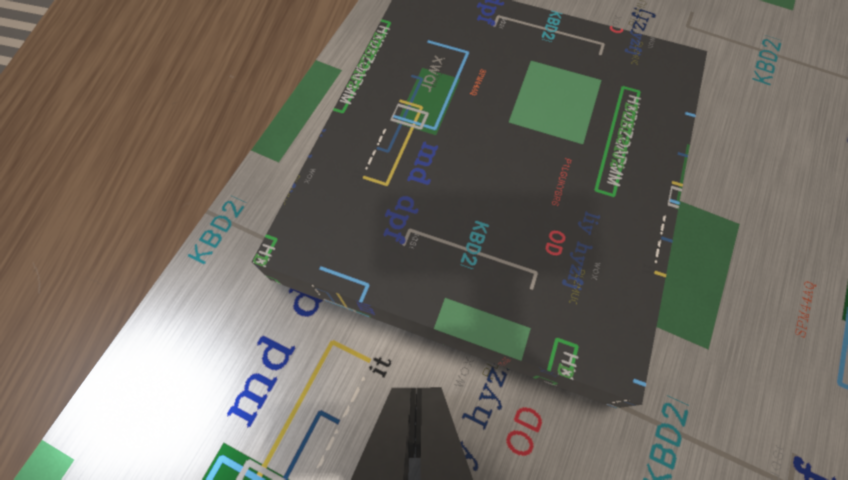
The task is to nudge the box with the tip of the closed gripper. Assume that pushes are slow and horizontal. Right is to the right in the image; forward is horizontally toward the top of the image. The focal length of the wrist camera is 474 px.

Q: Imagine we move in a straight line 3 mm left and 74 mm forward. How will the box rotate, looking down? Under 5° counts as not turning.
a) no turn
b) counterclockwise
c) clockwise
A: c
